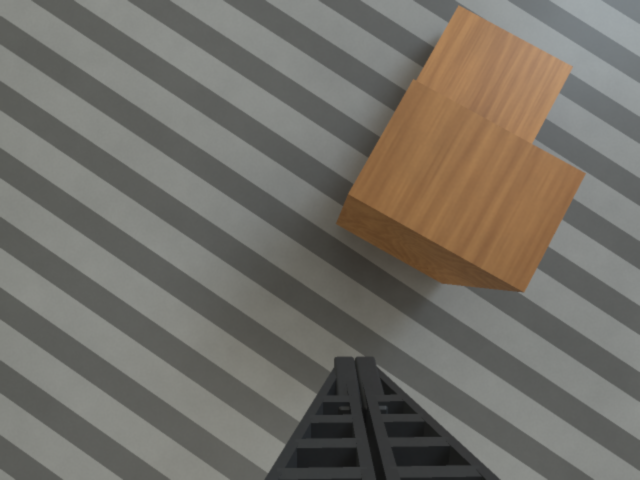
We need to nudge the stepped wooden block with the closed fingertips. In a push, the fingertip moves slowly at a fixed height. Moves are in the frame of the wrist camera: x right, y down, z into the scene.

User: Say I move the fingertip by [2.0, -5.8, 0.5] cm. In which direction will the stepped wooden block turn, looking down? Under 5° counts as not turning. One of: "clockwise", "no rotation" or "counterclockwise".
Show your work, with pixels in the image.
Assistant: The push goes from [353, 372] to [423, 162].
In the image, it goes mostly up.
The center of mass is at [445, 171]. Projected to the push's height, it's at [478, 145].
The push's line passes left of the center of mass.
Pushing up, left of the center of mass, turns it clockwise.
Answer: clockwise

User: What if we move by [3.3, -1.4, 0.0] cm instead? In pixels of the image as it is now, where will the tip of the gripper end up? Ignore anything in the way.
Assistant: [473, 319]

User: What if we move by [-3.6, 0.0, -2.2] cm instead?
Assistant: [198, 406]
